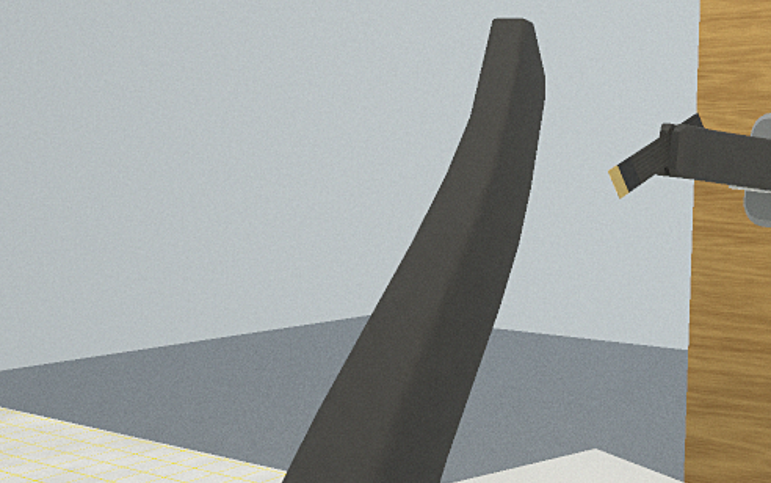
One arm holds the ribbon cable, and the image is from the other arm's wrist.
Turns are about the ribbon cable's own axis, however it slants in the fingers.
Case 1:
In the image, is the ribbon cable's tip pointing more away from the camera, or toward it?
toward
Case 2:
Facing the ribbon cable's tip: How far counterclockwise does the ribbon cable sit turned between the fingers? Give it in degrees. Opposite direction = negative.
12
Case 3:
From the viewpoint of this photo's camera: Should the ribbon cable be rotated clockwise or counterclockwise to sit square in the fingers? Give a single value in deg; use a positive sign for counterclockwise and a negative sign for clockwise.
-12
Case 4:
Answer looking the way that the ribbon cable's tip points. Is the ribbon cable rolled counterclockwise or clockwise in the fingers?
clockwise
